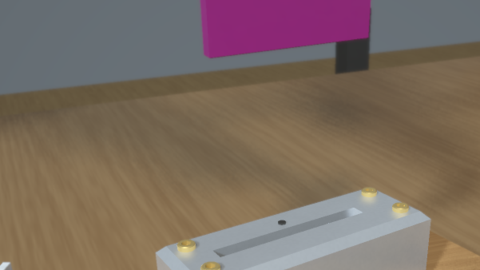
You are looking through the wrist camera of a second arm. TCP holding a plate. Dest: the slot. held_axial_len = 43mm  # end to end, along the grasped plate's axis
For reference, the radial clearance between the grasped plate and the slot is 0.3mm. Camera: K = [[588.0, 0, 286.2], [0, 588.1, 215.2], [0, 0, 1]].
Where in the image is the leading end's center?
[290, 46]
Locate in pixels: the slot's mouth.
[292, 230]
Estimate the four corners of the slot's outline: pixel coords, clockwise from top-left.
[212, 250], [353, 207], [363, 212], [220, 257]
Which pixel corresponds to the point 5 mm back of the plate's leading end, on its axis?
[290, 23]
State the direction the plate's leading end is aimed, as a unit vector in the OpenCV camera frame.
[0.00, 0.88, 0.48]
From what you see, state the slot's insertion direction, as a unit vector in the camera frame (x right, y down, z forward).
[0.01, 0.90, 0.43]
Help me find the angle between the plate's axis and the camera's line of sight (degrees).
77
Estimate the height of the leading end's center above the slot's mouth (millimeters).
41
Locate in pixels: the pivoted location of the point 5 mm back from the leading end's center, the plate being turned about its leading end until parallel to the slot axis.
[290, 22]
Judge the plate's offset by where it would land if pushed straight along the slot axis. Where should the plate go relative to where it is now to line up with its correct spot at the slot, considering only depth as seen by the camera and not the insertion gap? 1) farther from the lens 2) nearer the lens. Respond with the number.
2
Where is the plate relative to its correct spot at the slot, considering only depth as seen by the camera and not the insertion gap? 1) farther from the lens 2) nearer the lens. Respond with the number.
1
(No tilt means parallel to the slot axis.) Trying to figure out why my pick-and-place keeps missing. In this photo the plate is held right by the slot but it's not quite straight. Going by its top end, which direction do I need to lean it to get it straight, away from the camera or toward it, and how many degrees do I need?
Away from the camera, 4°
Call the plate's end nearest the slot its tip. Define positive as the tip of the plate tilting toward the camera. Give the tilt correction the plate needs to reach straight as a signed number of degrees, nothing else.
4
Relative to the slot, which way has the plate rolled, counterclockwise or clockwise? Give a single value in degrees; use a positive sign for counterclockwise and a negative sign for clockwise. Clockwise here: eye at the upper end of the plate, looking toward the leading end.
-4
